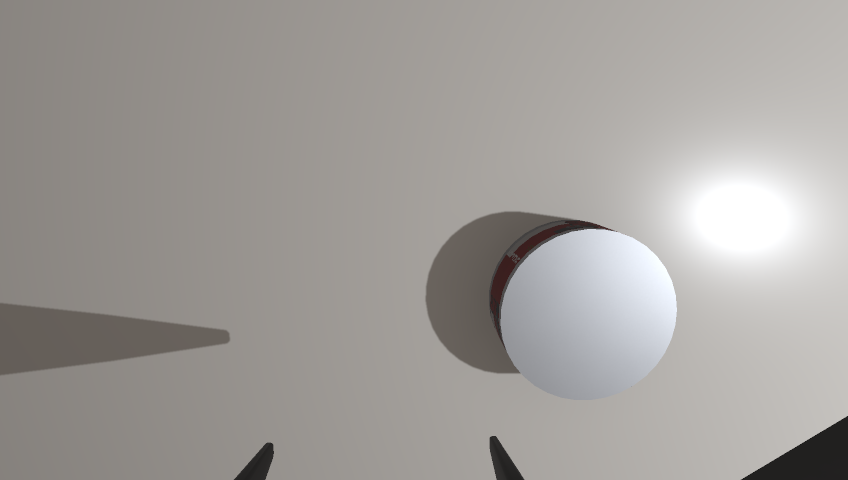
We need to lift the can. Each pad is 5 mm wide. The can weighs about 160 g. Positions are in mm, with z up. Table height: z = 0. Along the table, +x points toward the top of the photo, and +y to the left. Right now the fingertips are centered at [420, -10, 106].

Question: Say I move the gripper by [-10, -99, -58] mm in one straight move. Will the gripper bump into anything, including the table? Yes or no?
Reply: No

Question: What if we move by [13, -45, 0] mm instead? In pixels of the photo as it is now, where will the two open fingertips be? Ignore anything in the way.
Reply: [405, 411] and [620, 405]

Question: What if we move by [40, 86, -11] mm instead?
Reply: [23, 326] and [239, 322]

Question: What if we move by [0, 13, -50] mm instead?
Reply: [272, 383] and [440, 379]

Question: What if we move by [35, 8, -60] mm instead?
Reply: [287, 299] and [452, 296]

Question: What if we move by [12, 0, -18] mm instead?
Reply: [284, 389] and [482, 384]
